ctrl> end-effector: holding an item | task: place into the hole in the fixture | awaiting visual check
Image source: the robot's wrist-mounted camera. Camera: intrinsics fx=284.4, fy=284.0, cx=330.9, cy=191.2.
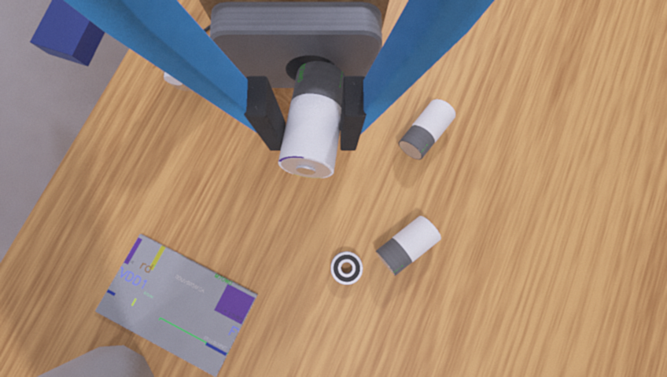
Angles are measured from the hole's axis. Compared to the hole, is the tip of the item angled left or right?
Right.
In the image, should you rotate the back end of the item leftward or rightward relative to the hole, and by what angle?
Rightward, 8.5°
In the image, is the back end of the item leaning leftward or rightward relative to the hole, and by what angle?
Leftward, 8.5°
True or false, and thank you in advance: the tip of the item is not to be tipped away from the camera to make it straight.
True
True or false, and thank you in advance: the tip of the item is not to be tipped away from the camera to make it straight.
True
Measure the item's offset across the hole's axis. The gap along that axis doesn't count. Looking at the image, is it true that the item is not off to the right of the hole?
No
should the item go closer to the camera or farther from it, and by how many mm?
farther from the camera, 1.9 mm
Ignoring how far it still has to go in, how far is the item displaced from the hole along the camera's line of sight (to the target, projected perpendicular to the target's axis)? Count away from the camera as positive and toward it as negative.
-1.9 mm
